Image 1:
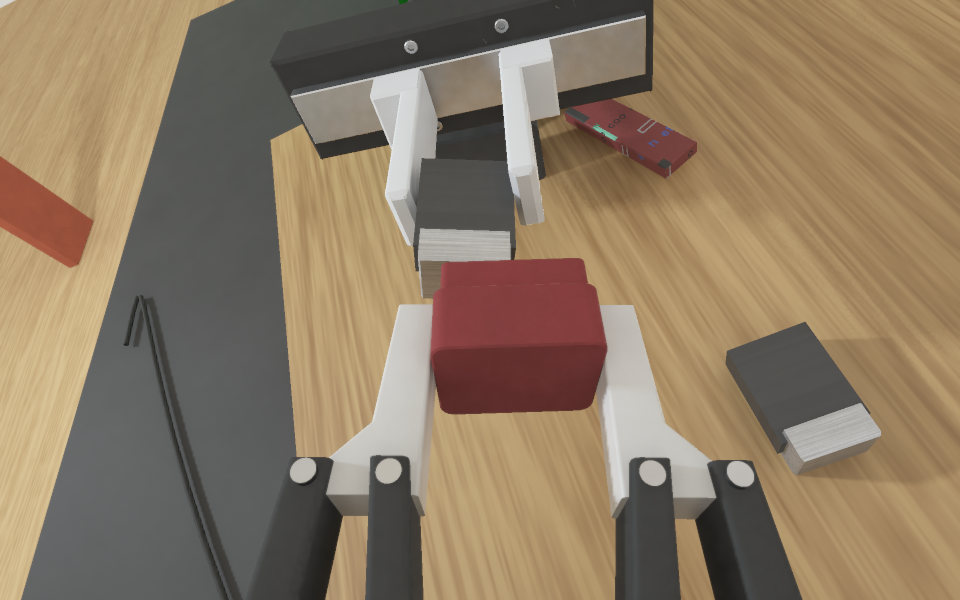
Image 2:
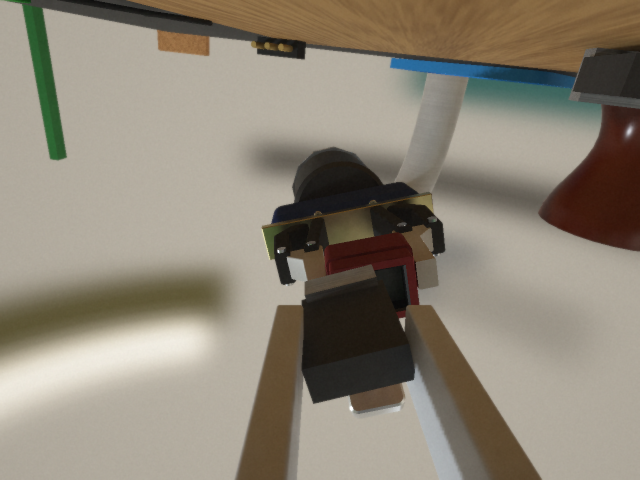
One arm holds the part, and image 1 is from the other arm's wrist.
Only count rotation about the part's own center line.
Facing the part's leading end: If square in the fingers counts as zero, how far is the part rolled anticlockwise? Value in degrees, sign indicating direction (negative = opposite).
-15

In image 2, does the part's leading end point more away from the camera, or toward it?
Away

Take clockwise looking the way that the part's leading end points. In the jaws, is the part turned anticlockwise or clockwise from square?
Anticlockwise
